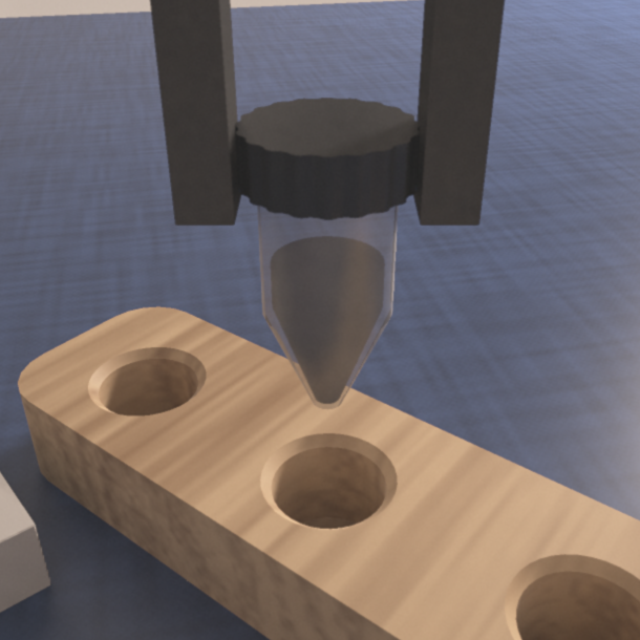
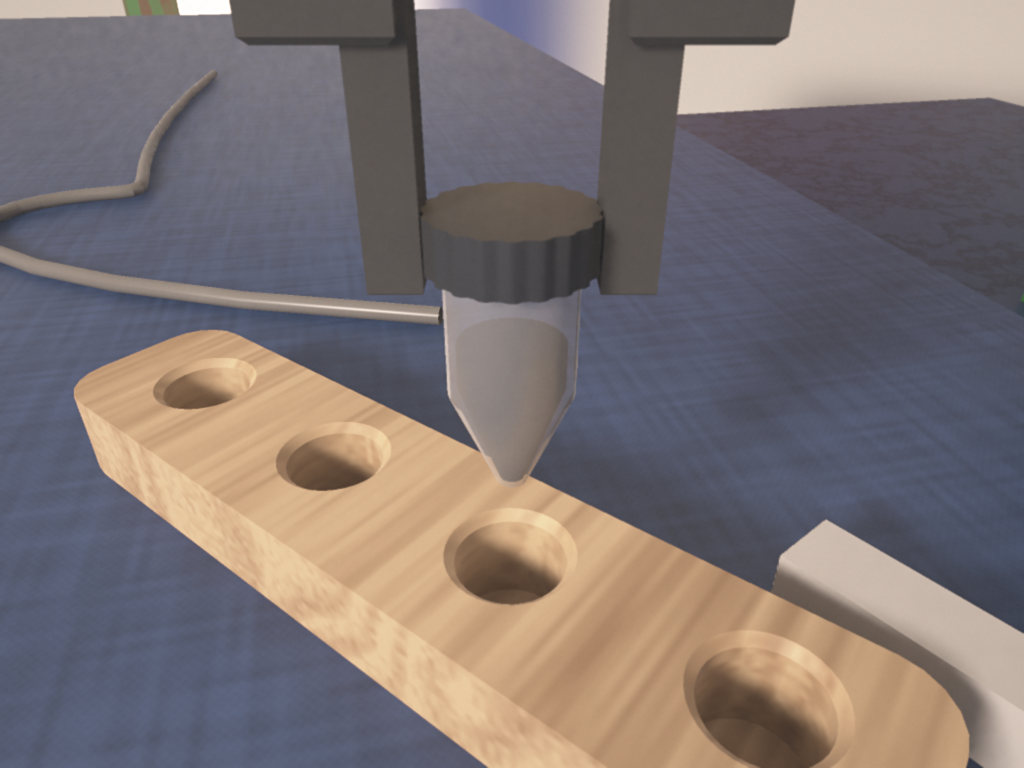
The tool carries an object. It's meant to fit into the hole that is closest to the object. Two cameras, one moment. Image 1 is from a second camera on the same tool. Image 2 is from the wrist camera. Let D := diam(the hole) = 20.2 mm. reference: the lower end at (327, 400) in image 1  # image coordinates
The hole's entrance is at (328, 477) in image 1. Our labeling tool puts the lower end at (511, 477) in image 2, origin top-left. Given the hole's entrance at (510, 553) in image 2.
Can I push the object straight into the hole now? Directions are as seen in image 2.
Yes. It's lined up and straight, so slide it straight in.
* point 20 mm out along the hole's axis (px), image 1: (329, 385)
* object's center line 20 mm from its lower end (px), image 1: (327, 293)
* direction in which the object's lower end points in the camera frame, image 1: [0.00, 0.85, 0.53]
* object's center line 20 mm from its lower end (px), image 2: (511, 374)
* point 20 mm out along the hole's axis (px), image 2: (510, 463)
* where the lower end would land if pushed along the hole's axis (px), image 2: (511, 553)
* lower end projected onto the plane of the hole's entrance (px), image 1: (327, 477)
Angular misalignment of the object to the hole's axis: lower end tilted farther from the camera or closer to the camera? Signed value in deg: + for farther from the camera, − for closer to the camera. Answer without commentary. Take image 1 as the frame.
0
